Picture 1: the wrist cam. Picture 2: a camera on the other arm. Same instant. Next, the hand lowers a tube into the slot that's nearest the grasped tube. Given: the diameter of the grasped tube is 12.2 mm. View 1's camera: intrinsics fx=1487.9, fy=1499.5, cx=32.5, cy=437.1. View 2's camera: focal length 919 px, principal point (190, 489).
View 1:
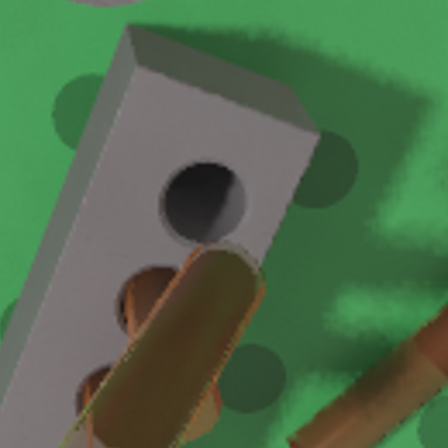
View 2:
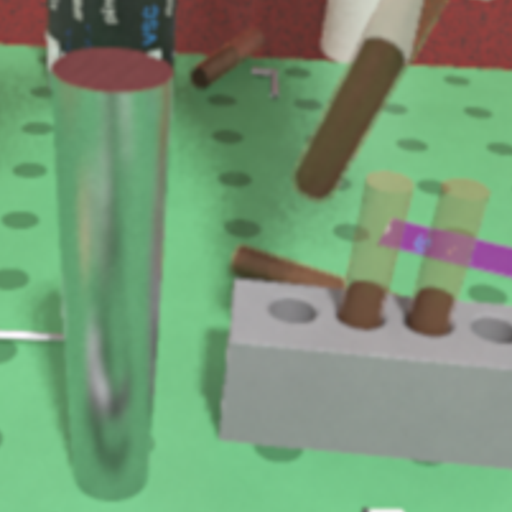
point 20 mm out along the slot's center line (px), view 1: (218, 244)
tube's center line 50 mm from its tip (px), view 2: (406, 13)
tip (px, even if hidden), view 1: (225, 277)

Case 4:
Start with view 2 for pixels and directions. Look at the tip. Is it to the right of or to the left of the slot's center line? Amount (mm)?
left, 0.3 mm
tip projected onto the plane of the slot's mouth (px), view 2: (291, 310)
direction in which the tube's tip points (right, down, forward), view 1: [0.37, -0.52, 0.77]
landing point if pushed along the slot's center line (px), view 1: (201, 200)
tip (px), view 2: (311, 186)
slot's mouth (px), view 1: (205, 204)
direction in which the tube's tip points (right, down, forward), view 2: [-0.28, 0.44, 0.86]
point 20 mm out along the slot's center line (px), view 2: (303, 244)
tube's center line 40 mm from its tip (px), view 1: (136, 421)
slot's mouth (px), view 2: (293, 308)

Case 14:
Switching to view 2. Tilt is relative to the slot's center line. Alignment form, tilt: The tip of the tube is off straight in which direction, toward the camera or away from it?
The tip is off straight by 16.6° away from the camera.

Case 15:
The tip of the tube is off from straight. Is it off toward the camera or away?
away

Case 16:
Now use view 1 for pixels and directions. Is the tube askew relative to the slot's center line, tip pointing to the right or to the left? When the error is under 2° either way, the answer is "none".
right

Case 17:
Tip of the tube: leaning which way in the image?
Right
